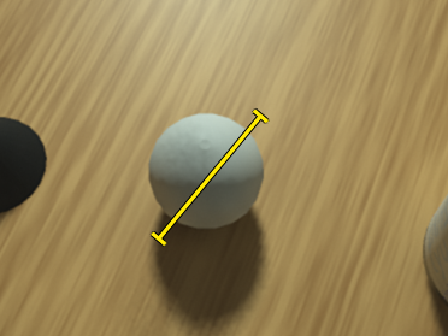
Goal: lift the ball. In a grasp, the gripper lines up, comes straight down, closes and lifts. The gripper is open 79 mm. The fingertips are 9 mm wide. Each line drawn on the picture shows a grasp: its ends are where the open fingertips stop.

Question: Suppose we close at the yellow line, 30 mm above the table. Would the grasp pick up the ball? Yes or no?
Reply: Yes
